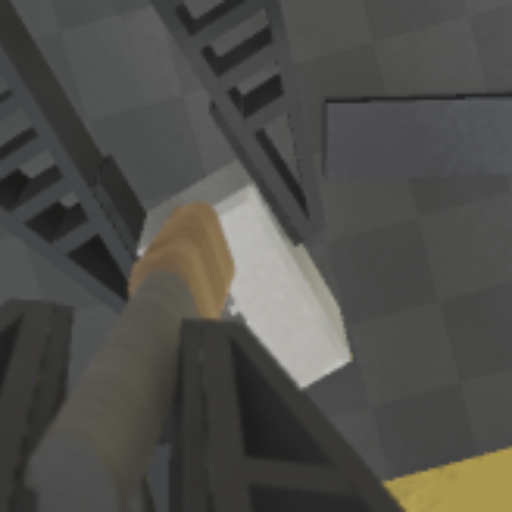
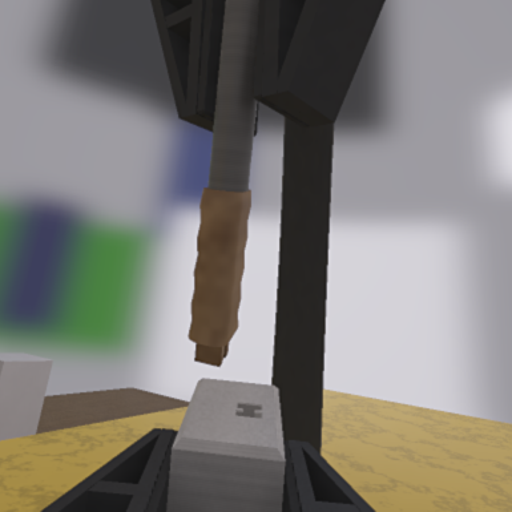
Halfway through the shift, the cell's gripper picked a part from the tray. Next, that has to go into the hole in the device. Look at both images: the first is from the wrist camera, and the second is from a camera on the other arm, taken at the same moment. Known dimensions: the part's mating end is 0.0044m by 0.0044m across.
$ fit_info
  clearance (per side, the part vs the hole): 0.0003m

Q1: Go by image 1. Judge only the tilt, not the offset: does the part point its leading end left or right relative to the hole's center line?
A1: right
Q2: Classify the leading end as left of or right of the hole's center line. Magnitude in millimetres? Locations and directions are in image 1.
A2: 2.7 mm left
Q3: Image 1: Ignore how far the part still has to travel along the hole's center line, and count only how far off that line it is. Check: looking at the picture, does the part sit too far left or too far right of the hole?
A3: Too far left
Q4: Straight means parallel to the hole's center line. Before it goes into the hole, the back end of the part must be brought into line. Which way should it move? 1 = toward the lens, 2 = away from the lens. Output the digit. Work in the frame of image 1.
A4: 2
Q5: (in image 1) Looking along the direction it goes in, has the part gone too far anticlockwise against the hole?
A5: No
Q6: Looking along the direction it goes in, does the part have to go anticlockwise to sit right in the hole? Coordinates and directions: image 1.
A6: Yes
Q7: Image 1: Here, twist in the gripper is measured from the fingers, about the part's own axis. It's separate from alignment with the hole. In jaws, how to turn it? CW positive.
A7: +25°
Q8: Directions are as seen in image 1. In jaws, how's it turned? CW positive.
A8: -25°
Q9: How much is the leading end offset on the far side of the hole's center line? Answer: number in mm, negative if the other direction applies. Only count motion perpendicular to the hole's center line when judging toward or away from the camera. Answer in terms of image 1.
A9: -16.3
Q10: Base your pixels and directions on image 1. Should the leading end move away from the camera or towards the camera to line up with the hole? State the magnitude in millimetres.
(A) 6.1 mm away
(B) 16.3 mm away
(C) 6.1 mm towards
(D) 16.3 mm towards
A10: B
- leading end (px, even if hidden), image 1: x=206, y=236
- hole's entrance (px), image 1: x=223, y=316
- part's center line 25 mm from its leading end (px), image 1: x=172, y=303
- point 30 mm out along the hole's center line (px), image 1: x=220, y=450
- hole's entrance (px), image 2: x=249, y=409
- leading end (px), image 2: x=211, y=358
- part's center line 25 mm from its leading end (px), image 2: x=226, y=208
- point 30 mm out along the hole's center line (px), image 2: x=260, y=260
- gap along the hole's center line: 15.1 mm
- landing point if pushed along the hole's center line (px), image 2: x=203, y=451
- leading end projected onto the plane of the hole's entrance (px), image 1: x=209, y=195
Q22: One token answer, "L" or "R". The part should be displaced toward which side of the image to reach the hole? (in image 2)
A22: R
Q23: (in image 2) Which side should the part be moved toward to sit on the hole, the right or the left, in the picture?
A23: right
